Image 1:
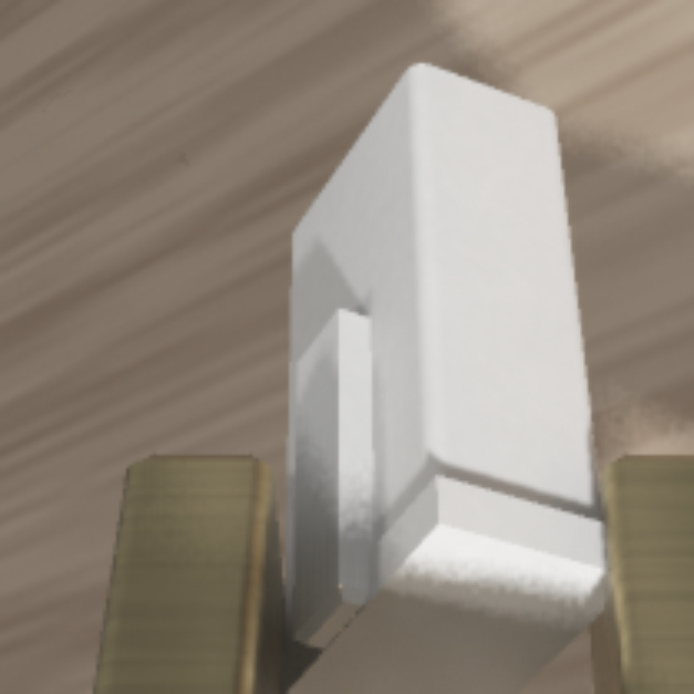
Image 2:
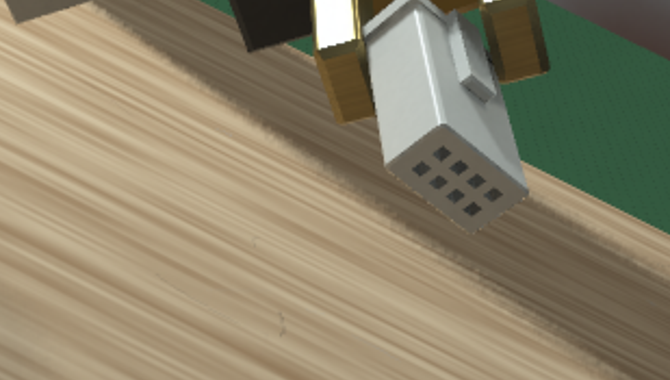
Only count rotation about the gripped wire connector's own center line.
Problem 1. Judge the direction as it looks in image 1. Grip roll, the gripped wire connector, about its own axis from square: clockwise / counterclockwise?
clockwise
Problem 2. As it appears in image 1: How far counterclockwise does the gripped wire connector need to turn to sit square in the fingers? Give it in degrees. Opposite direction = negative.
28.2
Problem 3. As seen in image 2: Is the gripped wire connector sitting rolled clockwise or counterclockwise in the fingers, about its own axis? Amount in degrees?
28.2° counterclockwise
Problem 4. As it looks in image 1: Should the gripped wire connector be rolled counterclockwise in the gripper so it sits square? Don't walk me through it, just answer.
yes
